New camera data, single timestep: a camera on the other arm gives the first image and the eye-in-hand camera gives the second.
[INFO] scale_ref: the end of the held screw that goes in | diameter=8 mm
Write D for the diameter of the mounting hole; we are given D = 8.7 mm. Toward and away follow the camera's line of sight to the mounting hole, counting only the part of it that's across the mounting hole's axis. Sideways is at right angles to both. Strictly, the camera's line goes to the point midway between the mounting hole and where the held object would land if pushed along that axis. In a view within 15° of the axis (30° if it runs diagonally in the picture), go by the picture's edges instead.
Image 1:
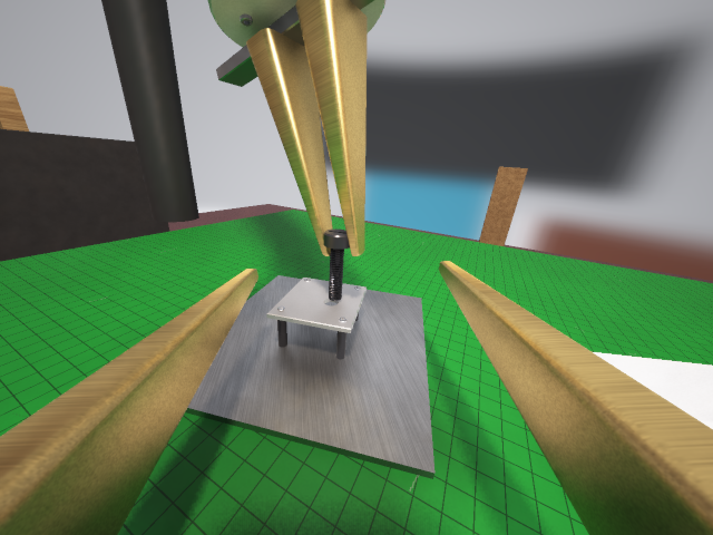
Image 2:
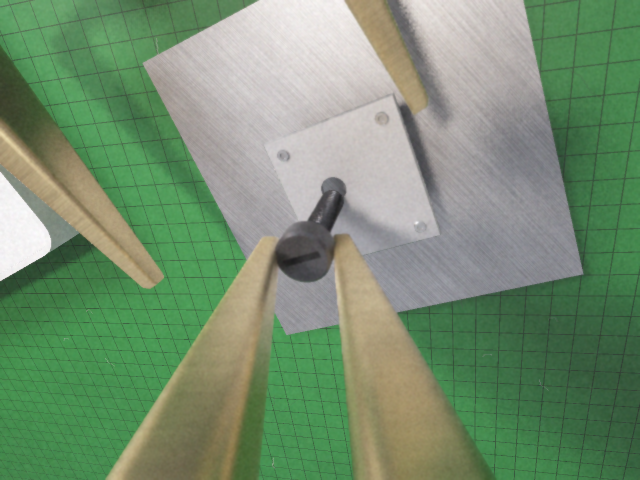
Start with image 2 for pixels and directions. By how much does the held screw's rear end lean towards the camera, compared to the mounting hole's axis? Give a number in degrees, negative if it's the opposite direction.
0.0

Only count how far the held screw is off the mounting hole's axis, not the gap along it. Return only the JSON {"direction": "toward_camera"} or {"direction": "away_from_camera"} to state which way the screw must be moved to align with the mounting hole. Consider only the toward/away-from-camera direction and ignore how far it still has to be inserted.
{"direction": "toward_camera"}

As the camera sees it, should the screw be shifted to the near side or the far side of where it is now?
the near side

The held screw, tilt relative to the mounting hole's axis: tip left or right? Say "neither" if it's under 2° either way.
neither
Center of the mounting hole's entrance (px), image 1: (331, 301)
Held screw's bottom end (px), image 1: (335, 298)
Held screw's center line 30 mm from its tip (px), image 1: (337, 249)
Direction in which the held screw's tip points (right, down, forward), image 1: [-0.07, 0.92, 0.38]
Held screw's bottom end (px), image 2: (332, 200)
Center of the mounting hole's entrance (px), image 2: (333, 189)
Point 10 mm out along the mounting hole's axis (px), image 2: (327, 200)
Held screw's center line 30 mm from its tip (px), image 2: (311, 241)
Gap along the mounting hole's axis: 1 mm
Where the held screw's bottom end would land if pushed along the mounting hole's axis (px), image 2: (333, 199)
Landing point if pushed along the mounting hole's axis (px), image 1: (334, 299)
